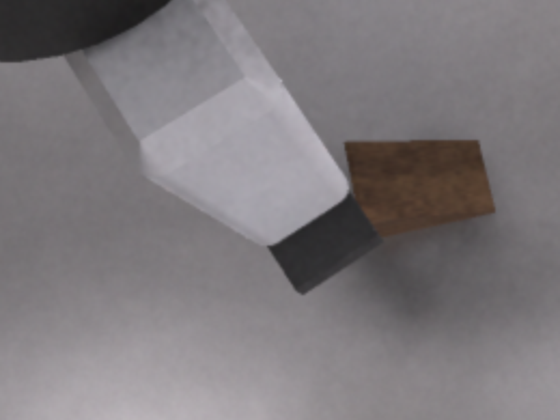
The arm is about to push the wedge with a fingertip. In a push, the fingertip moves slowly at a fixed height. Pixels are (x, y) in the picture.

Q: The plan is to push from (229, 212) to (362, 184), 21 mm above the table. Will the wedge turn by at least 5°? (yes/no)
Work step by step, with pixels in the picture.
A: In the picture, it goes mostly right.
The center of mass is at (407, 186). Projected to the push's height, it's at (403, 174).
The push's line passes through the center of mass.
Pushing right, through the center of mass, slides it with almost no turn.
Answer: no
